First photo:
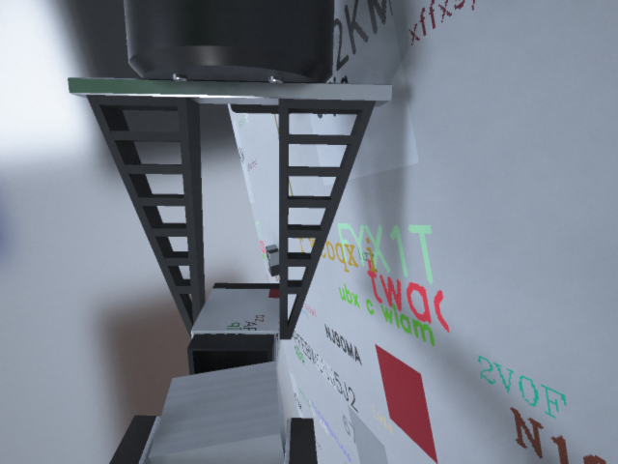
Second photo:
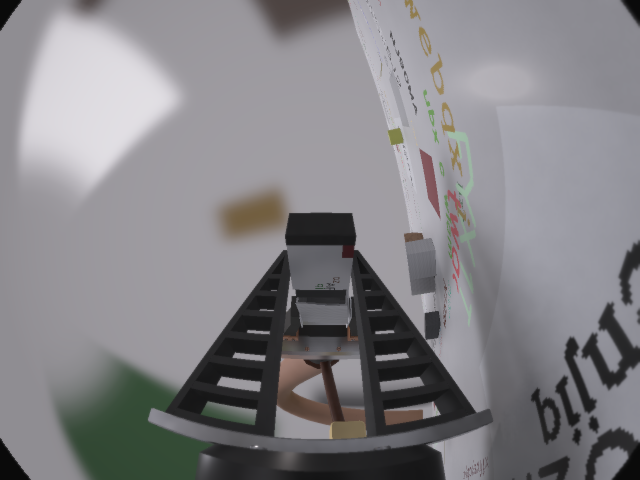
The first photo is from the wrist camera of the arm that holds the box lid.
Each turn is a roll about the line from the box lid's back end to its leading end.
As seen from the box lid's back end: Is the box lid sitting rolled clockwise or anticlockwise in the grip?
Anticlockwise
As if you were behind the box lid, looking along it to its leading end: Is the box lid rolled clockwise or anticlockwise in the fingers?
Anticlockwise
